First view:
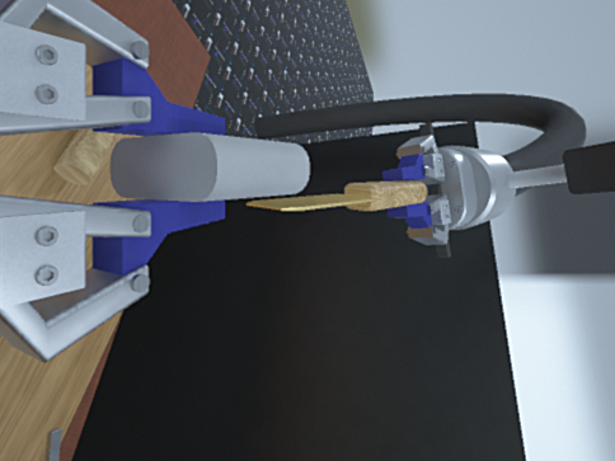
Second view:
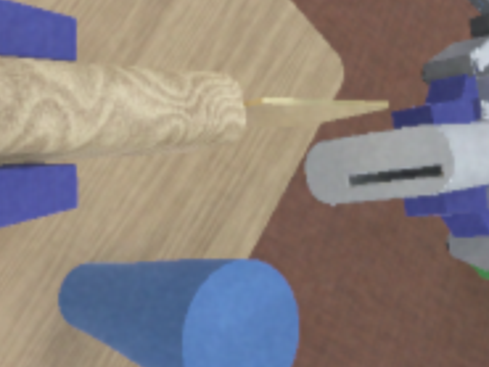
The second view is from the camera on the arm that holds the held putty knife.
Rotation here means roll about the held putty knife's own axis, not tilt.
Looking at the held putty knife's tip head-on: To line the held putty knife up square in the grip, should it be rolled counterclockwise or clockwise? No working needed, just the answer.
counterclockwise

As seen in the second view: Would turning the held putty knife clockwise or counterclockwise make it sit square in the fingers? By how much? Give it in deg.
clockwise, 11 deg
